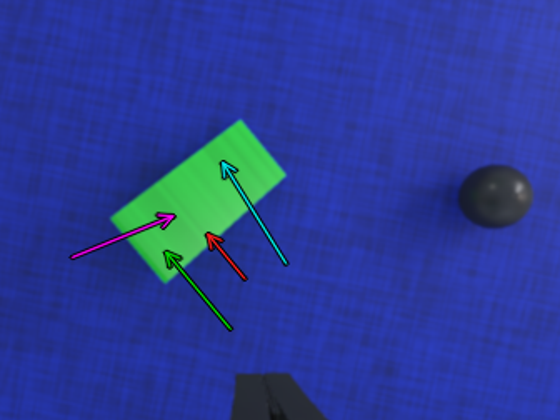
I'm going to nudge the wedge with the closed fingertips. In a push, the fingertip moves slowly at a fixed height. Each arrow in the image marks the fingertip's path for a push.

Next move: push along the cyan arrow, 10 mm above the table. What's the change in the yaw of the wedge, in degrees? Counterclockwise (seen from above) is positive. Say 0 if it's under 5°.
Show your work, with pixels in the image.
The push goes from (286, 263) to (223, 162).
In the image, it goes mostly up.
The center of mass is at (187, 210).
The push's line passes right of the center of mass.
Pushing up, right of the center of mass, turns it counterclockwise.
Answer: 43
